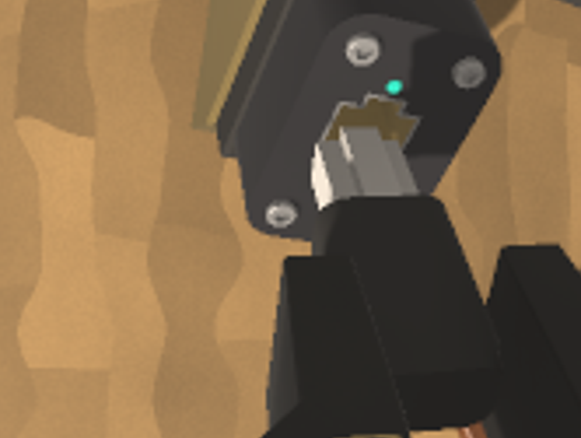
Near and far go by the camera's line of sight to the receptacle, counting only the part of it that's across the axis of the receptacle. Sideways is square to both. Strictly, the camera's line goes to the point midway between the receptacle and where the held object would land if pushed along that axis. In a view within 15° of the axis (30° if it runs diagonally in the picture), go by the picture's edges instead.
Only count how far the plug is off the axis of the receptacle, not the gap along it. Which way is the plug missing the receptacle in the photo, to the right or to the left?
It's missing it to the left.

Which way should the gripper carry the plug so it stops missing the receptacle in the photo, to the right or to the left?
It should carry it to the right.

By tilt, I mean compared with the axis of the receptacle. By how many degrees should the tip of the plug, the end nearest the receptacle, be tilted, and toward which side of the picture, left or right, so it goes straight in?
2.5° to the right

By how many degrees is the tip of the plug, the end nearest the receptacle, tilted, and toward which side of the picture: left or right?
2.5° to the left

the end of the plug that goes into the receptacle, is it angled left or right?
left

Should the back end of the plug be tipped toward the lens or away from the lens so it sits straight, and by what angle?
Away from the lens, 4.3°

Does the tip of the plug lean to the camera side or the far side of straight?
It leans to the far side, by 4.3°.

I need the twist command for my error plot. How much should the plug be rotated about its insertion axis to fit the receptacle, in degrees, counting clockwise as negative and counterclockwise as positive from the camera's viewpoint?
-14.2°
